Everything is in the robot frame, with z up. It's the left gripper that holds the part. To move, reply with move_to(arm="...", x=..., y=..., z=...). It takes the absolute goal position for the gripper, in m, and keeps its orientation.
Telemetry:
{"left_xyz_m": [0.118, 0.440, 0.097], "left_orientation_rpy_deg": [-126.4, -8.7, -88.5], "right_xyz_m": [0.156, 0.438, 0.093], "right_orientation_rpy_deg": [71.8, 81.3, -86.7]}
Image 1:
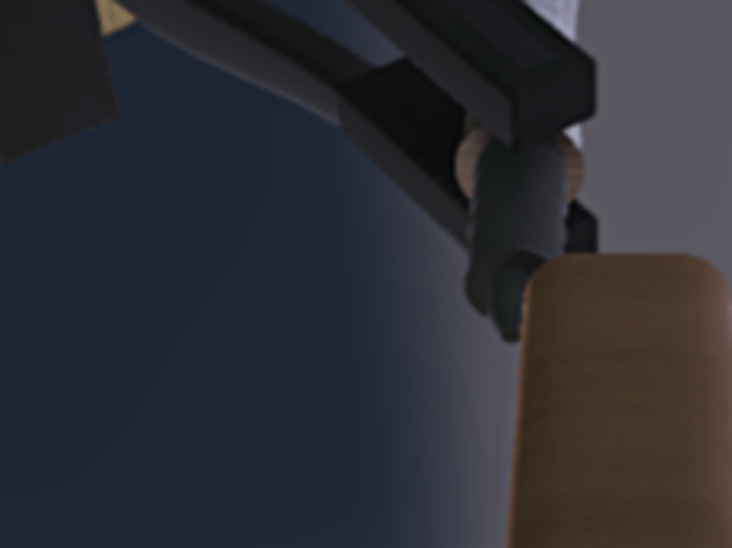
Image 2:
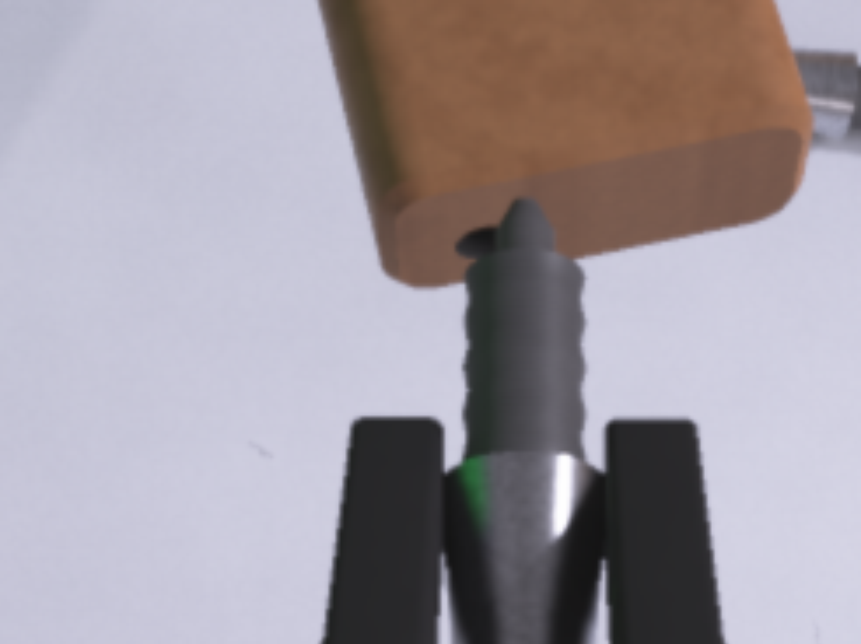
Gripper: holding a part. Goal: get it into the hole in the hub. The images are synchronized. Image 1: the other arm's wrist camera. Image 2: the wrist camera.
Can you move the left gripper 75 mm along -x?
move_to(arm="left", x=0.043, y=0.440, z=0.097)
